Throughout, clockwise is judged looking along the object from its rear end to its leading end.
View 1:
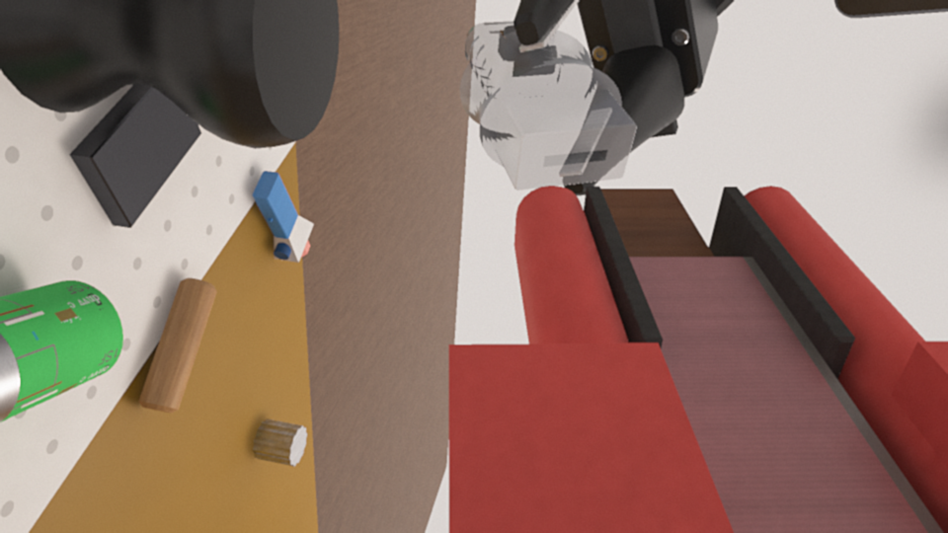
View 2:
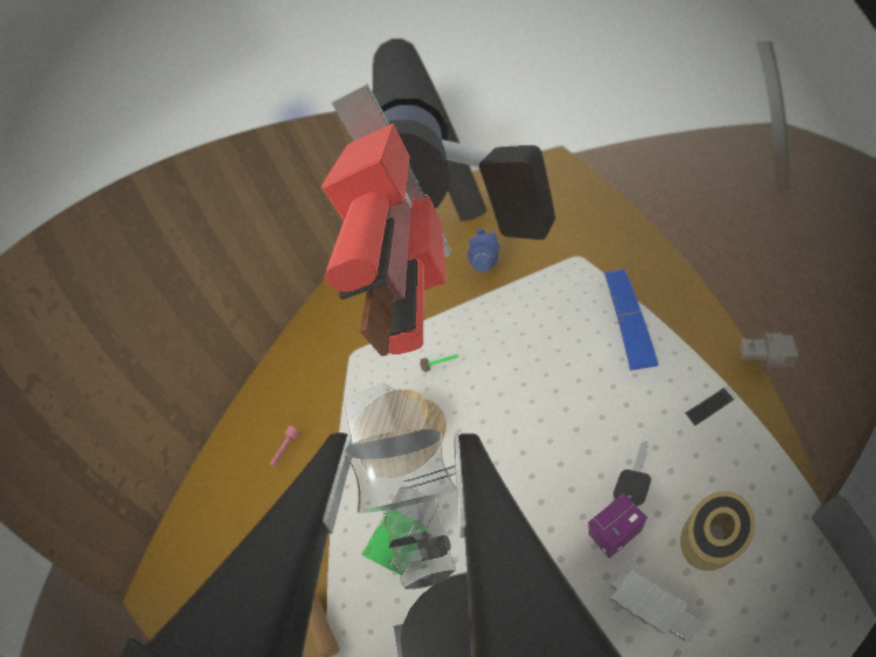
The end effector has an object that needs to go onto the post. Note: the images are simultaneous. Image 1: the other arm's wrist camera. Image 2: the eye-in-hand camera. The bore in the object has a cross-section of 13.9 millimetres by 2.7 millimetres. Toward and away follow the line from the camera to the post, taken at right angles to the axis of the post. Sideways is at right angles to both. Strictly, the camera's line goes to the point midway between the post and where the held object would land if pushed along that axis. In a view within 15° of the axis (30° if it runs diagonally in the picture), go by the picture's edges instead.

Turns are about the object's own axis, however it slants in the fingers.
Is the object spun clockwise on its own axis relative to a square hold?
no
